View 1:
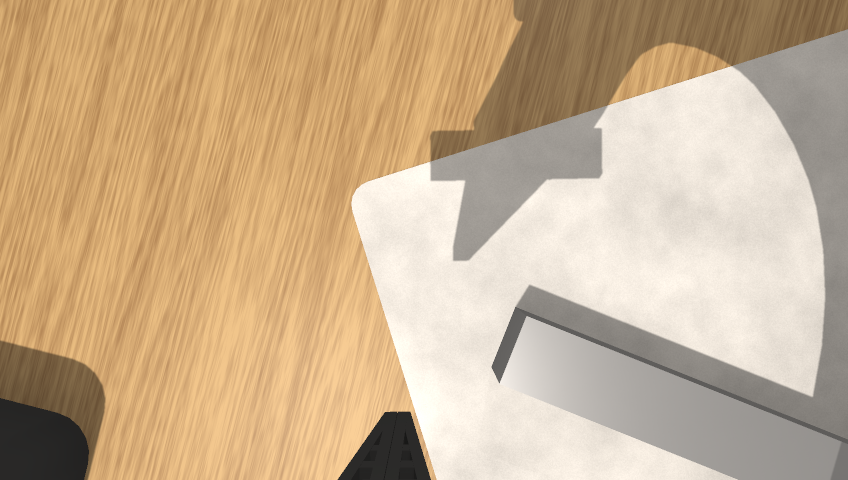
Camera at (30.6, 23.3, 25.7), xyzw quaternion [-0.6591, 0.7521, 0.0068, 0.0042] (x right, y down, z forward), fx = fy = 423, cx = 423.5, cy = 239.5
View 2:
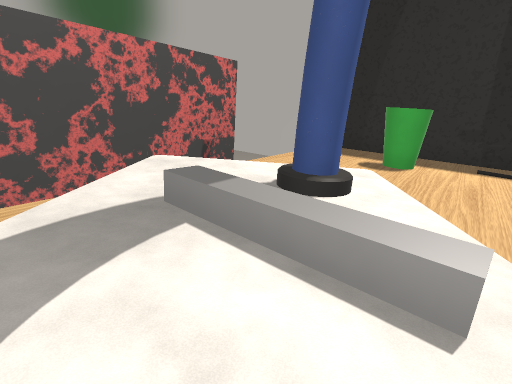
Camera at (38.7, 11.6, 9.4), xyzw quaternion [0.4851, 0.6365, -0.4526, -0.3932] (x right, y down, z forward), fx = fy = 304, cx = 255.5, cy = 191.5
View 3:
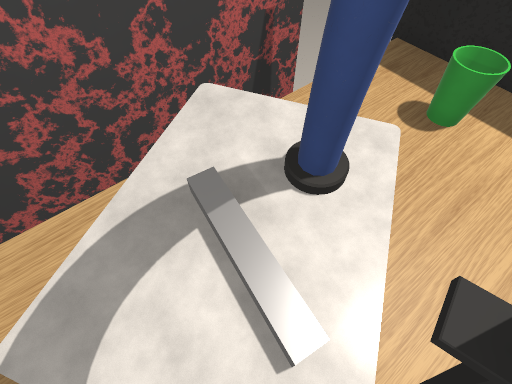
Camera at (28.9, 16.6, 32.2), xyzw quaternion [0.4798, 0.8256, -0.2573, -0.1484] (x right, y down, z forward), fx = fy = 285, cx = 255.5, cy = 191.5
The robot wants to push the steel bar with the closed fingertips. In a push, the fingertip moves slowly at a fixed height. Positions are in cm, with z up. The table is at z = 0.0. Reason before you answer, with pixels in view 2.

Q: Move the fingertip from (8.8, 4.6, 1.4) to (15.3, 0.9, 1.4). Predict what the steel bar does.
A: Center of mass: (280, 218)
Path: (249, 182) to (190, 195)
Looking along the push, its line passes 8.6 cm right of the center of mass.
Pushing on the right turns it counterclockwise.
Answer: It slides, and turns counterclockwise by about 15° (seen from above).
